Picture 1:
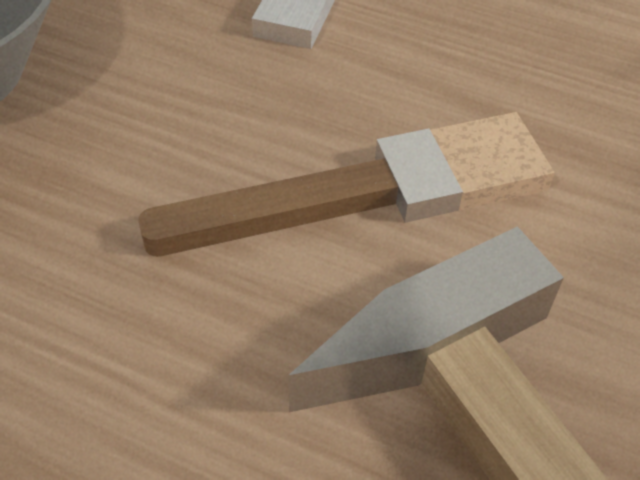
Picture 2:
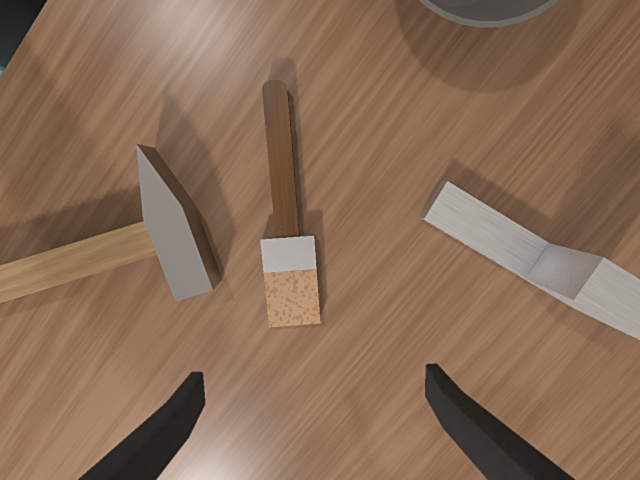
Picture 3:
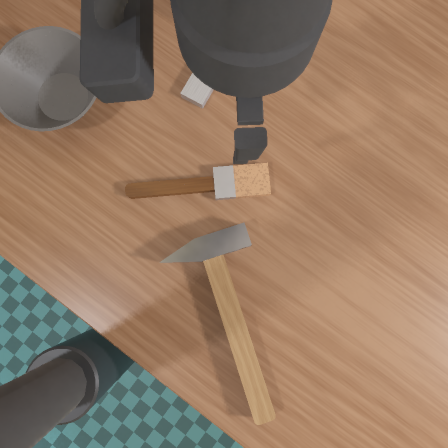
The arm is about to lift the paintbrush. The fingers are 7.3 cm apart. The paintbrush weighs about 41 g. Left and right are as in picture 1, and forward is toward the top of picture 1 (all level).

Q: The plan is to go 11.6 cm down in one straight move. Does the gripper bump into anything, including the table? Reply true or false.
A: false
